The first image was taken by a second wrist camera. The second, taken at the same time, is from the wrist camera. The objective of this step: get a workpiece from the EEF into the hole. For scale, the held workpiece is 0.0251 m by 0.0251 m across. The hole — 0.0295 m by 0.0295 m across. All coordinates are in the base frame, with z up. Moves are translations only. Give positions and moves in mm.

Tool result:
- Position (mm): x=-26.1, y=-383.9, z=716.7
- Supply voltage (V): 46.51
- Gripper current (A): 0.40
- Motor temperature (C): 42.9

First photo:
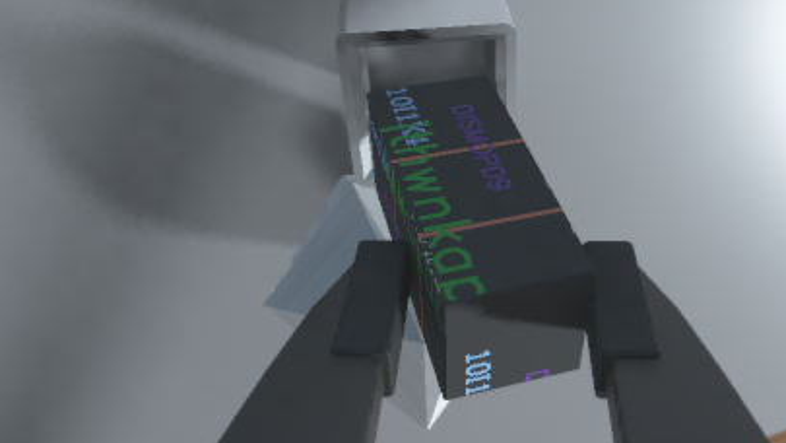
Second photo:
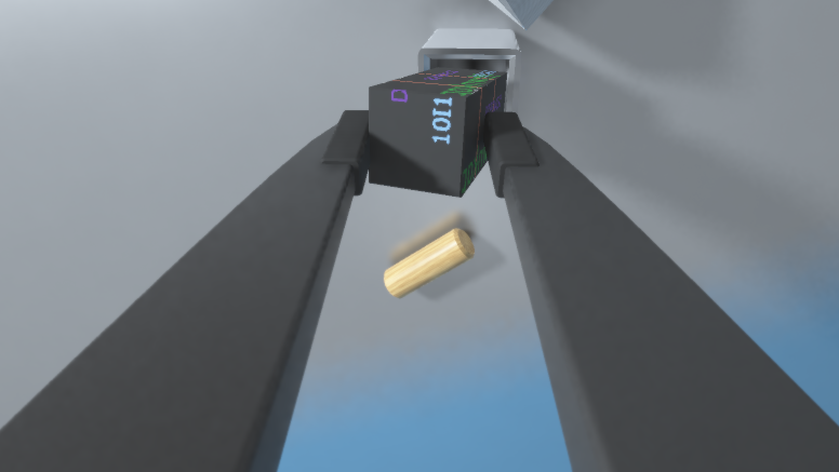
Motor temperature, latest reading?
42.9 C
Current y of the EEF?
-383.9
